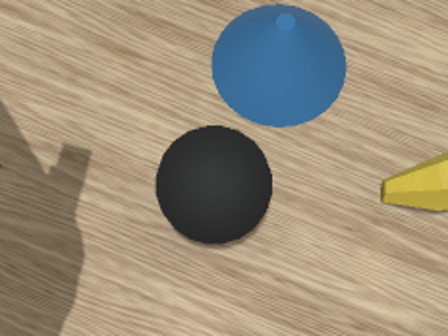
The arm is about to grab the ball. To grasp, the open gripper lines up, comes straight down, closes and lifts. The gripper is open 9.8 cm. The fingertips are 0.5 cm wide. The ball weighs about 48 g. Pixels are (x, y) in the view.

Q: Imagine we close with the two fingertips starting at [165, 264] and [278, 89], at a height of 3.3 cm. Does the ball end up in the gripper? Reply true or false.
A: true
